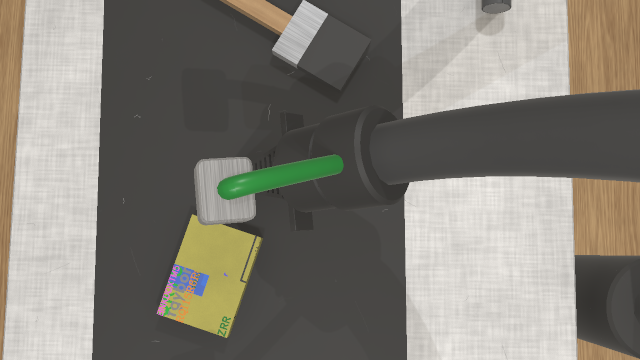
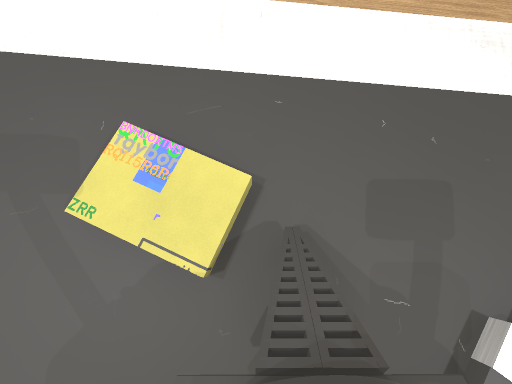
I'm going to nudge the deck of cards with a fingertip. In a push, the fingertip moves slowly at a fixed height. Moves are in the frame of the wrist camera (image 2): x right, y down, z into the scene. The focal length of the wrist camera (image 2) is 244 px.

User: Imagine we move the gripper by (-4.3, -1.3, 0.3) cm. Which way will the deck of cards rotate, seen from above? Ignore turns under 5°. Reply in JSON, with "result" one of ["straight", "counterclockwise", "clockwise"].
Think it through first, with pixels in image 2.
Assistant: The push goes from (290, 236) to (219, 214).
In image 2, it goes mostly left.
The center of mass is at (165, 196).
The push's line passes through the center of mass.
Pushing left, through the center of mass, slides it with almost no turn.
Answer: {"result": "straight"}

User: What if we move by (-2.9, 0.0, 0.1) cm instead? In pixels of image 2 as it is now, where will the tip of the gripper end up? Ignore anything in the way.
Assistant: (243, 236)

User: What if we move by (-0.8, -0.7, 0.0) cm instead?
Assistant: (277, 225)

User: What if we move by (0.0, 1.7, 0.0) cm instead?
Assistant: (290, 264)

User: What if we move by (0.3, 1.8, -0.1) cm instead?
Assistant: (296, 266)

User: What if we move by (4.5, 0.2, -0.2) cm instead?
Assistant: (366, 240)
